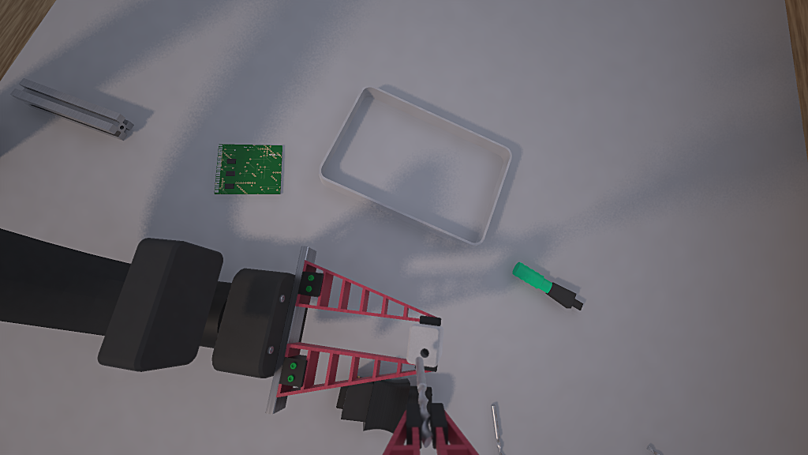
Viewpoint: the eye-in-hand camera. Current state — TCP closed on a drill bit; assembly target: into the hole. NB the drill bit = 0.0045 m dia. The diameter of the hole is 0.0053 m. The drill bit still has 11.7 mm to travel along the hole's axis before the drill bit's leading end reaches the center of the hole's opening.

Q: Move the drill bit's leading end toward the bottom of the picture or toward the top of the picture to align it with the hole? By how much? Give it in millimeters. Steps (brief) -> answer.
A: Leading end at [419, 360], hole at [424, 353]
Gap along the axis ≈ 11.7 mm
Pushed straight in, it lands at [421, 358]
Its miss has a component of 5.1 px toward the bottom of the picture
Scale that way ≈ 1.79 px/mm
Offset = 5.1 / 1.79 = 2.8 mm
So: Up, 2.8 mm
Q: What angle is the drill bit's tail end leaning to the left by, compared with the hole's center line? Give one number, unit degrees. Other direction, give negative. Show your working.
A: Leading end at [419, 360]
50 mm back along its center line: [424, 415]
If it were straight, that would be at [405, 373]
The difference has a component of 17.9 px to the right
At about 2.42 px/mm, that's 17.9 / 2.42 = 7.4 mm
Its tail end leans asin(7.4 / 50) = 9° that way, so its leading end points to the left
So: -9
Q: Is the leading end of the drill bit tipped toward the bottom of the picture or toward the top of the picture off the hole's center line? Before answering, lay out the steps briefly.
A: Leading end at [419, 360]
50 mm back along its center line: [424, 415]
If it were straight, that would be at [405, 373]
The difference has a component of 42.6 px toward the bottom of the picture
At about 2.71 px/mm, that's 42.6 / 2.71 = 15.7 mm
Its tail end leans asin(15.7 / 50) = 18° that way, so its leading end points toward the top of the picture
So: Up
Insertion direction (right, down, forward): [0.16, 0.29, 0.94]
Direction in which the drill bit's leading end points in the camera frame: [0.00, -0.02, 1.00]
